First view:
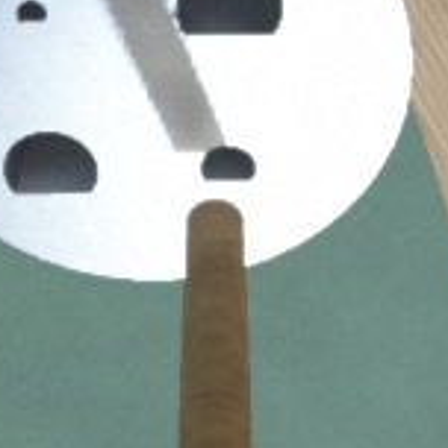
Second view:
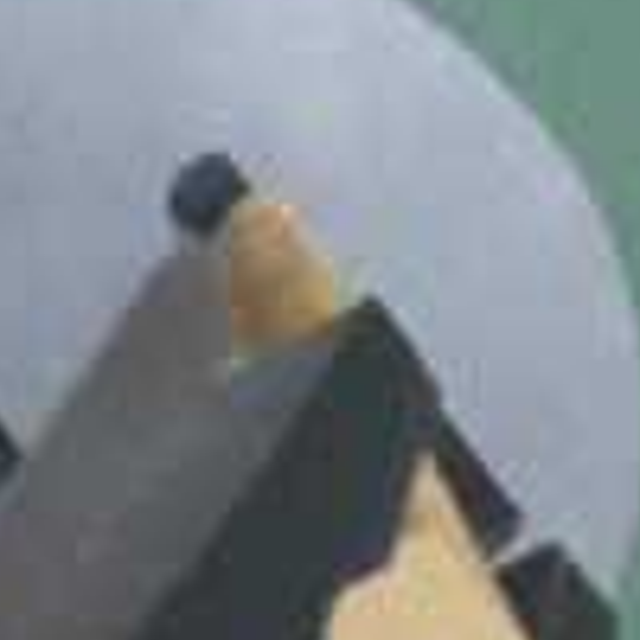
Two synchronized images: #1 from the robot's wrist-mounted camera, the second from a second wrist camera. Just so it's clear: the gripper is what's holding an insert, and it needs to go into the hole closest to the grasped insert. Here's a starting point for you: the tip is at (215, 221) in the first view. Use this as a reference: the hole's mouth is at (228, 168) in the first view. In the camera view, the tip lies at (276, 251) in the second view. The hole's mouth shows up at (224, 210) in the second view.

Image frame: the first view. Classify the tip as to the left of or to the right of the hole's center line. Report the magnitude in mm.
2.8 mm left
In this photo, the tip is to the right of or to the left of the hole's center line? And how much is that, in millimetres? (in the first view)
2.8 mm left
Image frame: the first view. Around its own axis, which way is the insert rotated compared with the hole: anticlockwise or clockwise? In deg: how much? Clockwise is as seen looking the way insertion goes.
0.0°
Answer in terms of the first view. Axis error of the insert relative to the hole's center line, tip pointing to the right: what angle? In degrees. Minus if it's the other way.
0.0
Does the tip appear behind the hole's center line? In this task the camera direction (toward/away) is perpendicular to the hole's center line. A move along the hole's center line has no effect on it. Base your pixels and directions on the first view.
yes
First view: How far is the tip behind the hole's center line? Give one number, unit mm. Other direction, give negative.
2.7
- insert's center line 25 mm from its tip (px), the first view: (215, 302)
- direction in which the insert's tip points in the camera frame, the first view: [0.00, -0.79, 0.61]
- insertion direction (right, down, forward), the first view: [0.00, -0.79, 0.61]
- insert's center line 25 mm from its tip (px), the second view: (303, 319)
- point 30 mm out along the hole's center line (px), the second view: (247, 282)
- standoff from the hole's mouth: 15.3 mm
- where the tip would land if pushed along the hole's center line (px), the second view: (262, 216)
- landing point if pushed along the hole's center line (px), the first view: (215, 179)
